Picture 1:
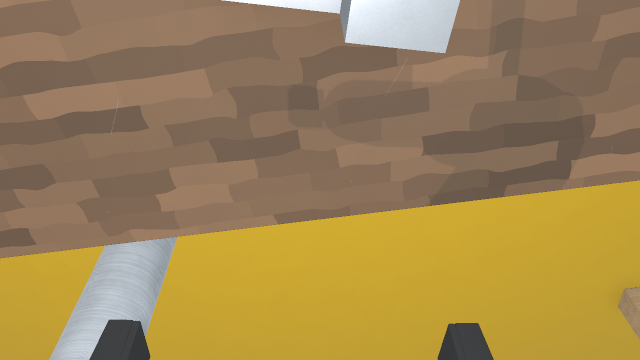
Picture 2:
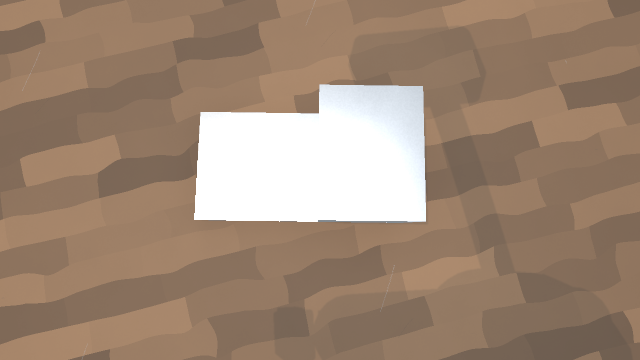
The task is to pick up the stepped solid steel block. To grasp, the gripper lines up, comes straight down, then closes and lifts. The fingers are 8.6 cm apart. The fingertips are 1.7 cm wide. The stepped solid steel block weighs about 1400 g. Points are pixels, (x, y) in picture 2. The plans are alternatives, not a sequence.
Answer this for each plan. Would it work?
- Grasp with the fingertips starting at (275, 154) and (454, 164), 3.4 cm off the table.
Yes
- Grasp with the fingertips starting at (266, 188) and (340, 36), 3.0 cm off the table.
No
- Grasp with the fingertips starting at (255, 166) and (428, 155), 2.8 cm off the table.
Yes
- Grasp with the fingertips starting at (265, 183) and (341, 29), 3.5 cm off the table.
No
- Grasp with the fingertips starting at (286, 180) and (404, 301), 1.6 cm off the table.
No
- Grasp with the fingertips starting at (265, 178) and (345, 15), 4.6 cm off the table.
No
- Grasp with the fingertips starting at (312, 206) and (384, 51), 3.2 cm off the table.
No
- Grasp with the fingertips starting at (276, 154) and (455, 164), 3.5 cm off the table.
Yes
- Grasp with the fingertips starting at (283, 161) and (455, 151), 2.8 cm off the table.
Yes
